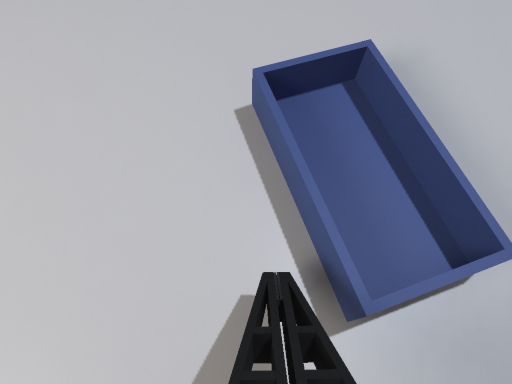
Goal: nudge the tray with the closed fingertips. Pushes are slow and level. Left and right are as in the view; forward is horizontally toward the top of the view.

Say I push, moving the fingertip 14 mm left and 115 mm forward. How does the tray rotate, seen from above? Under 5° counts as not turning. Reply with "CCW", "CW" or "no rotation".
no rotation
